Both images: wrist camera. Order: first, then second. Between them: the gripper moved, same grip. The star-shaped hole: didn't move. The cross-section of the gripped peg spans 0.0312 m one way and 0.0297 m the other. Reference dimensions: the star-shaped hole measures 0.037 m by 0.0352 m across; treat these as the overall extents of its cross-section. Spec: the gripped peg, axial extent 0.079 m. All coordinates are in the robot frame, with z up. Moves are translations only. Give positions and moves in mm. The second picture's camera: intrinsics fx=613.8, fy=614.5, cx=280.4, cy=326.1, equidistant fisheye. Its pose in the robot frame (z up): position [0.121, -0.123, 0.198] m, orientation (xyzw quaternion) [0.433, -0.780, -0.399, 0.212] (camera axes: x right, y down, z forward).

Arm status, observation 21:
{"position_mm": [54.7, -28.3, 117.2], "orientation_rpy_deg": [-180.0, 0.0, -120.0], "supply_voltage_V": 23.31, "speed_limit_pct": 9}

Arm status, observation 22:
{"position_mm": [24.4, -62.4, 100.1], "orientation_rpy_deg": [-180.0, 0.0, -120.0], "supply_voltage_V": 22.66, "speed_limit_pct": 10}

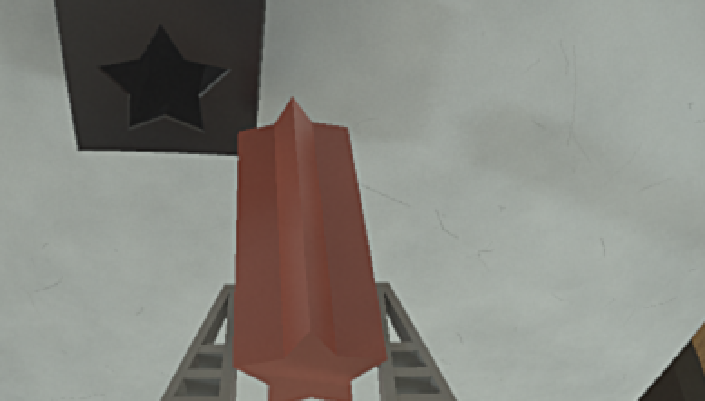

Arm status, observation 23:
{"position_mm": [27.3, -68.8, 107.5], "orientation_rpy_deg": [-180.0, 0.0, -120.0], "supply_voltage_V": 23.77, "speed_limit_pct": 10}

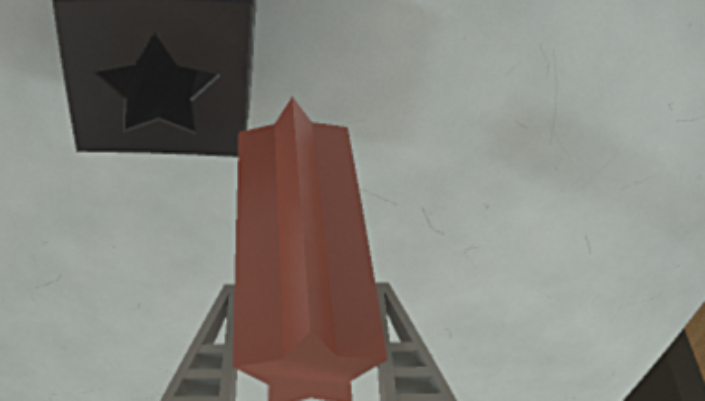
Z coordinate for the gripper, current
107.5
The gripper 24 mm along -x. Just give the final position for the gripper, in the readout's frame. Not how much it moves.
[3.3, -68.8, 107.5]
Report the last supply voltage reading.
23.77 V
